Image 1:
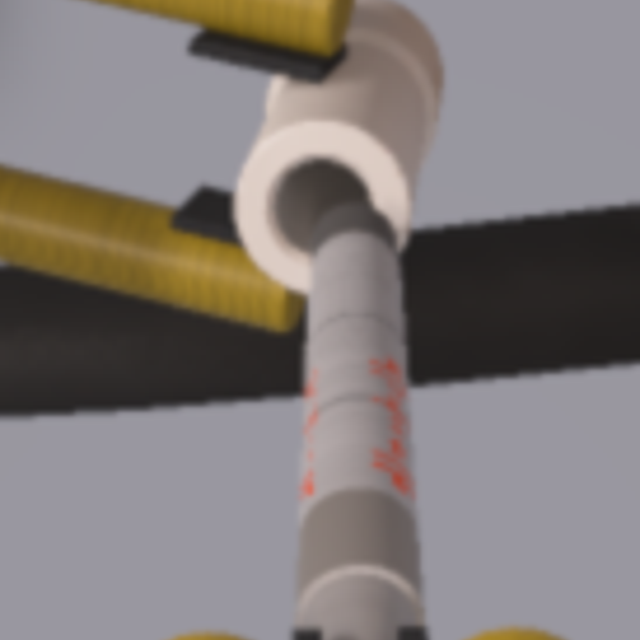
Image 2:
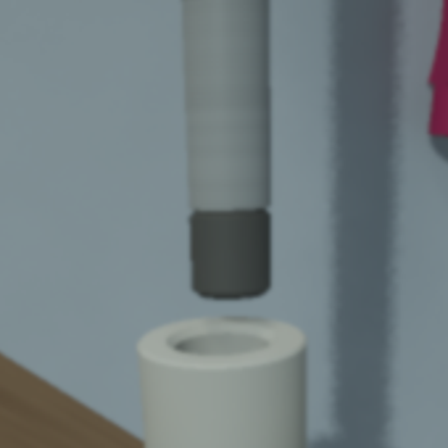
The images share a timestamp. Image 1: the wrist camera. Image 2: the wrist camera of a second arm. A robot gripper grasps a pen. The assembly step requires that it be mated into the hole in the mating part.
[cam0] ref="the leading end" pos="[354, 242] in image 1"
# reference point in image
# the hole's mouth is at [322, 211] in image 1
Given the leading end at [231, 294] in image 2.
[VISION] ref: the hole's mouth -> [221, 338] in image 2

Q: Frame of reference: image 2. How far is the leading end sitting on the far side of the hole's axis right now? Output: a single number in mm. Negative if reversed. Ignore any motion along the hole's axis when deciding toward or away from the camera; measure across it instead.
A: 4.8
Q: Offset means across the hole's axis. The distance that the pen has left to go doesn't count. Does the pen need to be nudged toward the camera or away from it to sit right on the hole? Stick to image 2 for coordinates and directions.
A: Toward it
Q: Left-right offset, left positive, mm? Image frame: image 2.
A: -1.6 mm
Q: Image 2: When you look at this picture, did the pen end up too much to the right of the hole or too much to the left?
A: right
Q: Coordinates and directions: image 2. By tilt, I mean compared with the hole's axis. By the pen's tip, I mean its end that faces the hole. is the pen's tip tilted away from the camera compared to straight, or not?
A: no
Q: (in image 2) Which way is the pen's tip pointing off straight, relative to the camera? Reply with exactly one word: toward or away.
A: toward
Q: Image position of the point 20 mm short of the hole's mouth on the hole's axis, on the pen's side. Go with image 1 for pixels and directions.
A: [306, 265]
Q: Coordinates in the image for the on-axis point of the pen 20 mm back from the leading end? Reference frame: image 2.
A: [228, 136]
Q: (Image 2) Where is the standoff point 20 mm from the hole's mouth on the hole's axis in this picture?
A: [215, 181]
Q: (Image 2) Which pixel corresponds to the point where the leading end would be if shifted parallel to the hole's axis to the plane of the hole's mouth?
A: [232, 328]
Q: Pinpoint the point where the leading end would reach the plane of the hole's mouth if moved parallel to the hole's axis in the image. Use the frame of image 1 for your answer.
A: [357, 230]
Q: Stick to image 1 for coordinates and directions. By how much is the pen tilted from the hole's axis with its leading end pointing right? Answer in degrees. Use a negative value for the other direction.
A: -5
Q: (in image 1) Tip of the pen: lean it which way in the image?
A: Right
